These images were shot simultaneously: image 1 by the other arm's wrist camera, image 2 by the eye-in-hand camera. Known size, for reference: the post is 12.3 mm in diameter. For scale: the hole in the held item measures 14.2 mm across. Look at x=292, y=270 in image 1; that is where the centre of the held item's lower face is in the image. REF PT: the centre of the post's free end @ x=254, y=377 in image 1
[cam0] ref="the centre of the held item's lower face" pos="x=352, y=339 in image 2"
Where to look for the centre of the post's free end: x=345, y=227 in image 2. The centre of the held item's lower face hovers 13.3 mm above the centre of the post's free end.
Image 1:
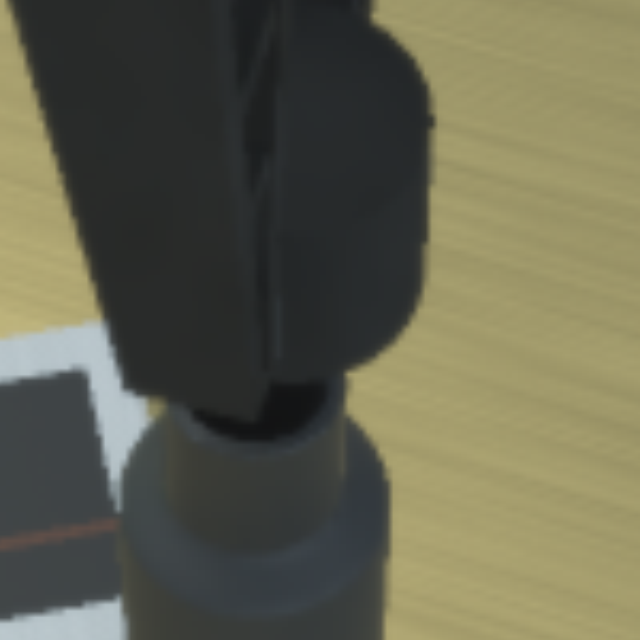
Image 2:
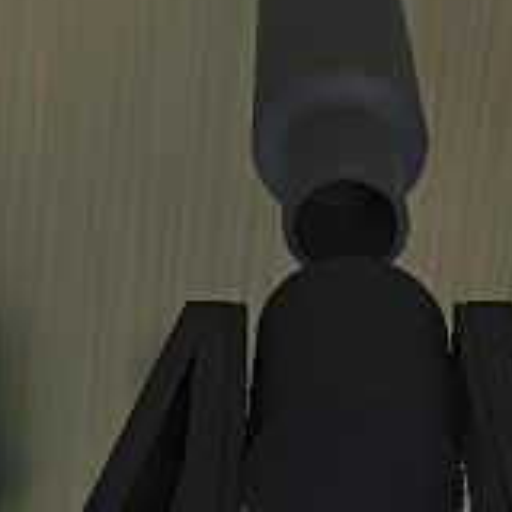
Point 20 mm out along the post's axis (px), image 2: x=356, y=366
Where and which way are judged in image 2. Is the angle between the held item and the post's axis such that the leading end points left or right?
Right
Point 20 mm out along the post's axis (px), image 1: x=254, y=199
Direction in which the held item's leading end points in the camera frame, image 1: [0.00, 0.58, 0.81]
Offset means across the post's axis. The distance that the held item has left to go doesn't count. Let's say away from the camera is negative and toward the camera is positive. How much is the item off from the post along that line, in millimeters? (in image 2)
-2 mm
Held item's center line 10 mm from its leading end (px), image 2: x=352, y=421
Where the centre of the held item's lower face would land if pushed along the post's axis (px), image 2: x=345, y=249
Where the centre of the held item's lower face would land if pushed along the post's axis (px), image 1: x=290, y=385
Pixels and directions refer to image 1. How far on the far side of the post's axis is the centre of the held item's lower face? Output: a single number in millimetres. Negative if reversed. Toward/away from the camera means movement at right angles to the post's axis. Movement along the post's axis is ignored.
-1
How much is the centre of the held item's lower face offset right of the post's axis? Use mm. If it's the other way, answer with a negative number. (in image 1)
2
